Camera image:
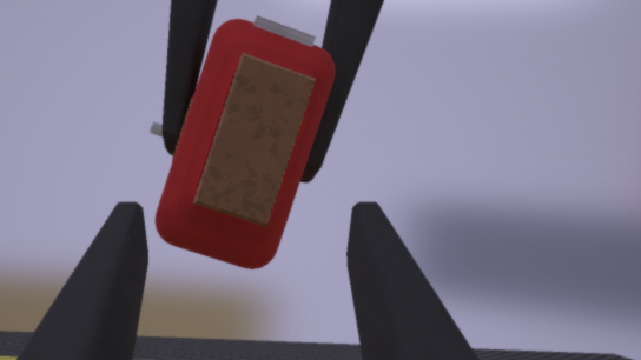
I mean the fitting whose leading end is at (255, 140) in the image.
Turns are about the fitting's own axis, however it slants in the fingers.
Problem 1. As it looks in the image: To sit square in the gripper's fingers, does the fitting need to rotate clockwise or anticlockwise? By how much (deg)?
Anticlockwise, 5.9°
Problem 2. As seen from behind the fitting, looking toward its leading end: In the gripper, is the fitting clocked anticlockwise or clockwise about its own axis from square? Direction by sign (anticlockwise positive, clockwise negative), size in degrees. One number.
5.9
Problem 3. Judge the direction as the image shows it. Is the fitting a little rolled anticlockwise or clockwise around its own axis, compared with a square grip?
Clockwise
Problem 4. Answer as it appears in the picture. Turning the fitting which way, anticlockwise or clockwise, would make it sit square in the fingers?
Anticlockwise
